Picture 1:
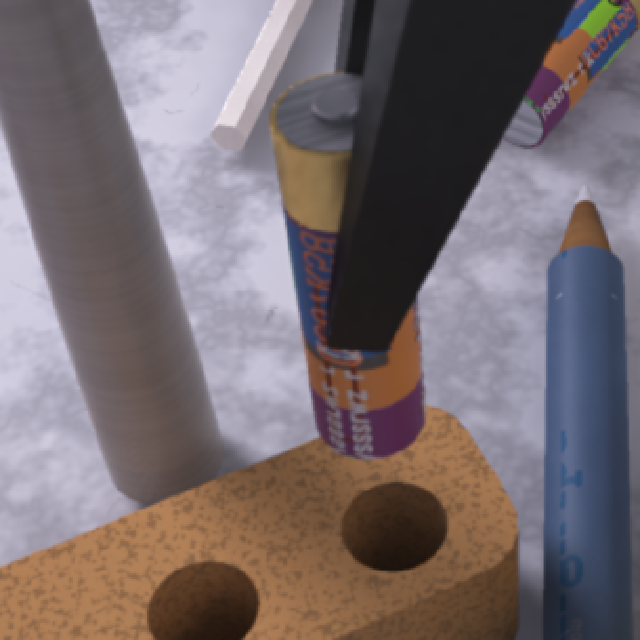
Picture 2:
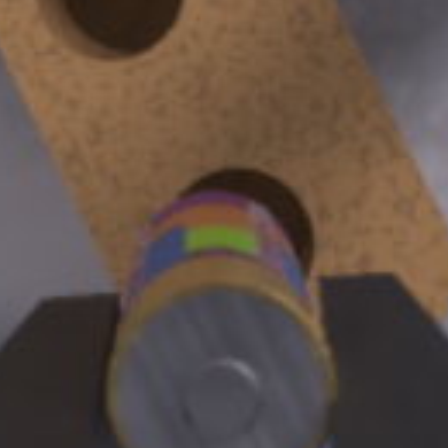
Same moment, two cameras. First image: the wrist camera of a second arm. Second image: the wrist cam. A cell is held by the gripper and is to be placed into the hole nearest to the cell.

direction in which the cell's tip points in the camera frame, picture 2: [-0.03, 0.06, 1.00]
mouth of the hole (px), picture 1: (394, 526)
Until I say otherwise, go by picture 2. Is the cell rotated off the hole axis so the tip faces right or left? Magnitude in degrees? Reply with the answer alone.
left, 3°
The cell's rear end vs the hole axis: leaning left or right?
right
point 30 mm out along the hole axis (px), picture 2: (228, 293)
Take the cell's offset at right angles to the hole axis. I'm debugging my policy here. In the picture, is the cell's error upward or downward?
Upward
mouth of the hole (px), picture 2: (238, 245)
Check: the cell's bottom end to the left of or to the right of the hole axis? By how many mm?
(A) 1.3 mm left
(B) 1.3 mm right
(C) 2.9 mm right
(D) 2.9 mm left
A
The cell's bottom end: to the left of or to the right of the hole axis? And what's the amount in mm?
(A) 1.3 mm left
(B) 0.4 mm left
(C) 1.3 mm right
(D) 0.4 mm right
A
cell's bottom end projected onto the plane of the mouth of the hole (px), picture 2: (224, 232)
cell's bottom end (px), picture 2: (213, 274)
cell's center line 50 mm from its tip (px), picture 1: (337, 111)
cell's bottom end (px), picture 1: (371, 418)
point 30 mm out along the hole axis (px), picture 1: (379, 397)
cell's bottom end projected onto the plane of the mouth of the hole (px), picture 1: (385, 534)
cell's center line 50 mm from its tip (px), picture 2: (221, 396)
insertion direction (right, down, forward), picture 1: [0.01, 0.63, 0.77]
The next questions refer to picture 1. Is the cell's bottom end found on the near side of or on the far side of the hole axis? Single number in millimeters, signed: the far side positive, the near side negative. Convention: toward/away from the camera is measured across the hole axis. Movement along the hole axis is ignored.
-1.2
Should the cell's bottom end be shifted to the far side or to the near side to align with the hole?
far side
